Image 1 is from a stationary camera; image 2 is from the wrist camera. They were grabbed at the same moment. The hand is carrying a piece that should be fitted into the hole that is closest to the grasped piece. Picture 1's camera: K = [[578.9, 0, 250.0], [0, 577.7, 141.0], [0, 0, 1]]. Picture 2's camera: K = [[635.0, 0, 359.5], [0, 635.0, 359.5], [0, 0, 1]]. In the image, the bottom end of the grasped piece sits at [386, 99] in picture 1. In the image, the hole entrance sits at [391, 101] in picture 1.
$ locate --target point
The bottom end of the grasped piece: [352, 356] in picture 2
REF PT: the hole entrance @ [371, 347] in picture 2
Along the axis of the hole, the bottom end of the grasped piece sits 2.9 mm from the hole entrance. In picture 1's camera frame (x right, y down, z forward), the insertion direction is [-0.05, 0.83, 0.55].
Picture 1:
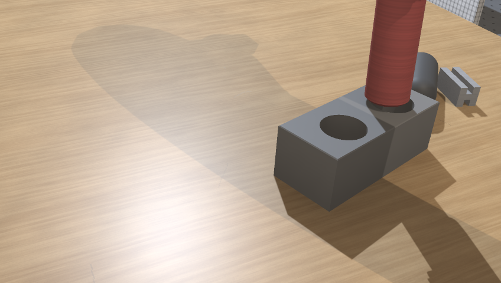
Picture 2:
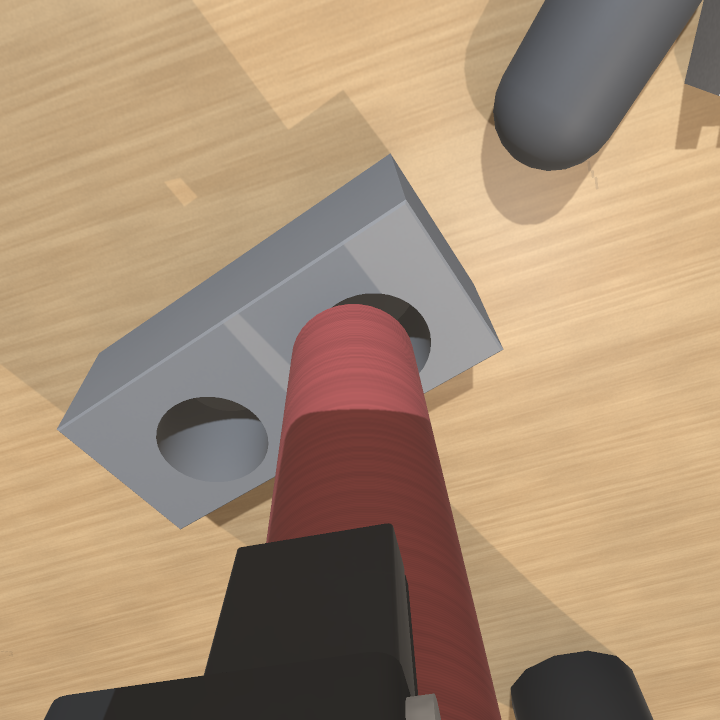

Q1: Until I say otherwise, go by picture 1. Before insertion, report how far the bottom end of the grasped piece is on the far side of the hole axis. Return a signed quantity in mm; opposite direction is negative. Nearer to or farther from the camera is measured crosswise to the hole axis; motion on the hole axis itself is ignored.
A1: -2.8

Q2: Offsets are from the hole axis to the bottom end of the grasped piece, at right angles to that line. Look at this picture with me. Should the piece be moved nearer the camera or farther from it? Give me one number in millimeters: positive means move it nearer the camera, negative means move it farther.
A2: -2.8 mm

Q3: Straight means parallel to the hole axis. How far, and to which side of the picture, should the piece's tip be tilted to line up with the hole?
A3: 3° to the left

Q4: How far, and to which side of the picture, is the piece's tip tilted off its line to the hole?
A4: 3° to the right

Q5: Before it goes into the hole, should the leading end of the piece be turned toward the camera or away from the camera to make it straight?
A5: away
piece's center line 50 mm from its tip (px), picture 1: [397, 24]
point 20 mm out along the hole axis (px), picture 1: [397, 74]
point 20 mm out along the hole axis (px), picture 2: [377, 395]
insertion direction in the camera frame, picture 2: [-0.05, -0.54, 0.84]
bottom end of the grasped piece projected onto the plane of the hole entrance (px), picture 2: [352, 350]
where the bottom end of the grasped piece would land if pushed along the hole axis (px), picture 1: [385, 102]

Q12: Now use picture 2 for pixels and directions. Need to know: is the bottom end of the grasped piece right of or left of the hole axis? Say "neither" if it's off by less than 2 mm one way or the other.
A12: left

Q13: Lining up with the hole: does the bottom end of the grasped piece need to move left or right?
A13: right

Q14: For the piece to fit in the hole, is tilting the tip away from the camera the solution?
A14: No

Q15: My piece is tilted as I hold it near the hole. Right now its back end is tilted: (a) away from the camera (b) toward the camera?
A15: b
